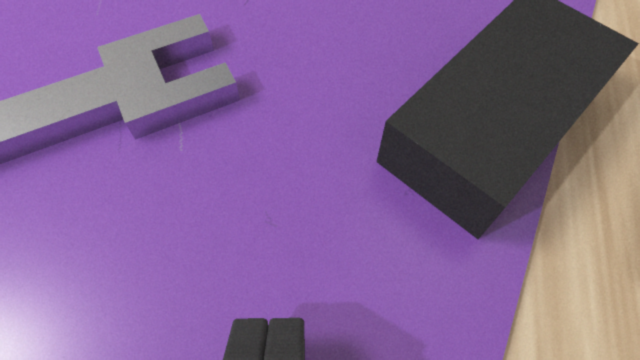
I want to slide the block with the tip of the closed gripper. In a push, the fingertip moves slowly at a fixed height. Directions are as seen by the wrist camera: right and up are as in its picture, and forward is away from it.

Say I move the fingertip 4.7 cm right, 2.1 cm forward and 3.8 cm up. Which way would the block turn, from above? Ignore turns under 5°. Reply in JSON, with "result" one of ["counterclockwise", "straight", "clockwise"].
{"result": "straight"}

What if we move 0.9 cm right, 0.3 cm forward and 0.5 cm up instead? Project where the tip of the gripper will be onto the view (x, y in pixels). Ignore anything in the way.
(309, 313)
